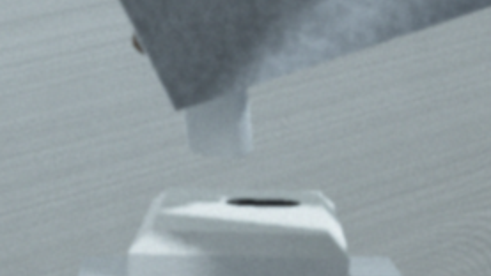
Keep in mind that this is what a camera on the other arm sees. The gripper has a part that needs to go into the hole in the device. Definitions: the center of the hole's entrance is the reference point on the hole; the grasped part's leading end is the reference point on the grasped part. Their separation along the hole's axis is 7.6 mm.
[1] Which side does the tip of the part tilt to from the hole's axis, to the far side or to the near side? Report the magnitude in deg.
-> Far side, 19 degrees
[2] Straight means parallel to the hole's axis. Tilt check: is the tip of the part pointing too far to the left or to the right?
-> right
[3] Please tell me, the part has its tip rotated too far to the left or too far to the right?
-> Too far to the right.
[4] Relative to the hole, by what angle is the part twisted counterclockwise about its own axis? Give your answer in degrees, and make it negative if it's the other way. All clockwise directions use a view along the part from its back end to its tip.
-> -27
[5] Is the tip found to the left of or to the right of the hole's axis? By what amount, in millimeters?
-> Left, 6.2 mm
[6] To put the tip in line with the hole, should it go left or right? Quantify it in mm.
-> Right, 6.2 mm
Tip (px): [219, 148]
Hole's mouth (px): [262, 203]
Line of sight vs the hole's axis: 79 degrees
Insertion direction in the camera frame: [0.00, 0.96, 0.30]
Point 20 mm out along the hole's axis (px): [268, 58]
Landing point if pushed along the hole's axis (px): [218, 202]
